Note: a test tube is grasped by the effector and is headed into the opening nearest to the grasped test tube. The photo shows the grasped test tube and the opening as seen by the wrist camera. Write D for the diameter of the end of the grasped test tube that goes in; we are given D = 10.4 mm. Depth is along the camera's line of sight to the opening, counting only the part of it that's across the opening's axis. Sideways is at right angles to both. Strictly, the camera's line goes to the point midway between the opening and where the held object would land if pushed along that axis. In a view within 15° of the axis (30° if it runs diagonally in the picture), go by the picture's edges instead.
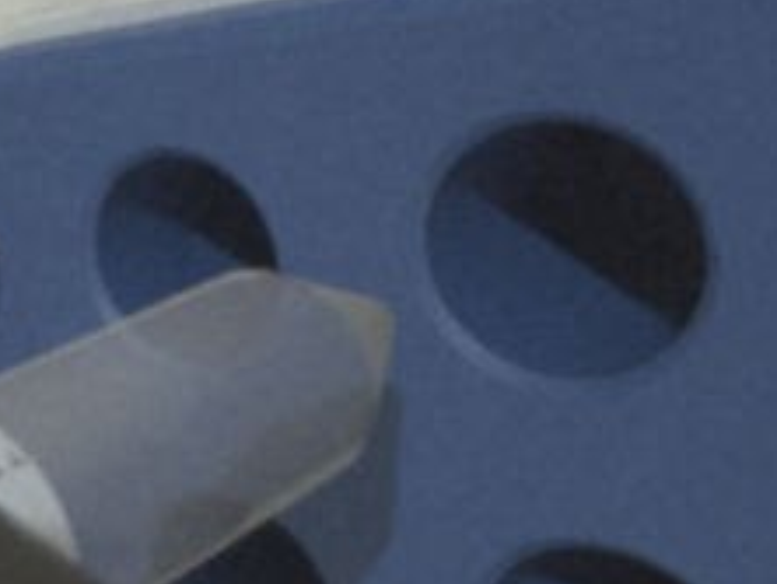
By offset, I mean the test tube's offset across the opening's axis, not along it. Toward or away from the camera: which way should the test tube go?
Toward the camera

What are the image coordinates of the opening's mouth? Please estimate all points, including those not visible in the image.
(550, 255)

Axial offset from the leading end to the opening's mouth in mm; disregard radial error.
11.6 mm

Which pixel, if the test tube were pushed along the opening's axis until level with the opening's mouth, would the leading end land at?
(476, 266)

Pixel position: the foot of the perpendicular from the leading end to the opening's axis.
(446, 313)
